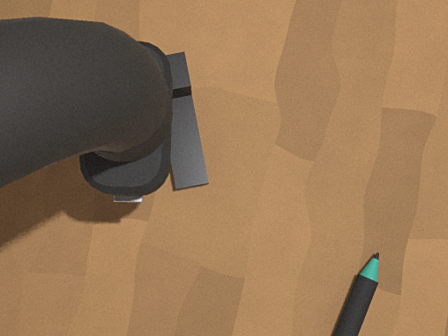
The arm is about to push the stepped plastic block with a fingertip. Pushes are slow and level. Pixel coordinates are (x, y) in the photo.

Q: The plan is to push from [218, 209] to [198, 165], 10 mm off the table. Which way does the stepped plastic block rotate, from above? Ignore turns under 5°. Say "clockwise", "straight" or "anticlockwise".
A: straight
